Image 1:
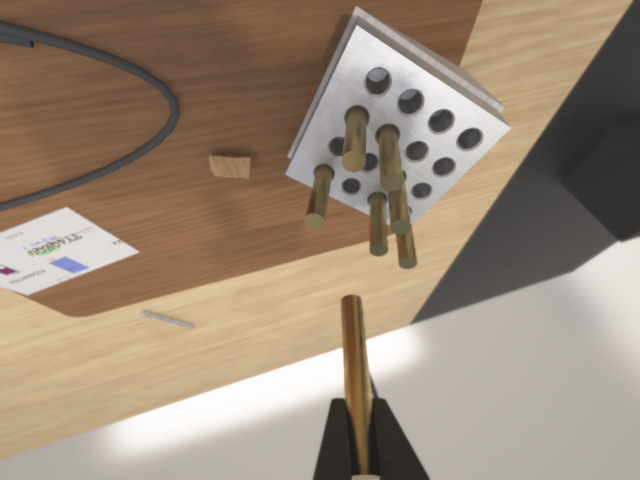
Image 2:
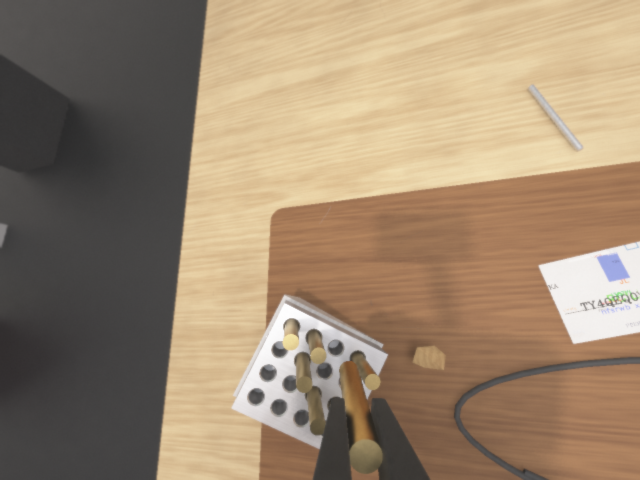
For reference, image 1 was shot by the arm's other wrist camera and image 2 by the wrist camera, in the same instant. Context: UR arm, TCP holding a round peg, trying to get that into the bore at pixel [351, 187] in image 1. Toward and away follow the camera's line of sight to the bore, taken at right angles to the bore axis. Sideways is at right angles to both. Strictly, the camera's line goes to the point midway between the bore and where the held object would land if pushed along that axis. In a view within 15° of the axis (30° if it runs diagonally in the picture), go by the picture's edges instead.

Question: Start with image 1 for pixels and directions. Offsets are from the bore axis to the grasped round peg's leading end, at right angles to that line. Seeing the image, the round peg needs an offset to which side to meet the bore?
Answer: The left
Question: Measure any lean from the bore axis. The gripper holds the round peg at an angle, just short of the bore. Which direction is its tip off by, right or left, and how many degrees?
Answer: Left, 6 degrees
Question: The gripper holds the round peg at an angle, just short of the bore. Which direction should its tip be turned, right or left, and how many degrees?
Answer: Right, 6 degrees
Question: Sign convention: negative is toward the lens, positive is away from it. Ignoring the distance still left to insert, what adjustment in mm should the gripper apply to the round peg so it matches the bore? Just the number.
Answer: -10
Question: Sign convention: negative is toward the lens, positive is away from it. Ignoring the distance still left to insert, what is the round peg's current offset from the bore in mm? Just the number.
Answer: 10
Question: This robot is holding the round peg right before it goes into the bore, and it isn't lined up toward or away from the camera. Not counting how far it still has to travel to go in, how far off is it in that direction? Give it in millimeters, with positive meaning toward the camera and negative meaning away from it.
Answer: -10 mm
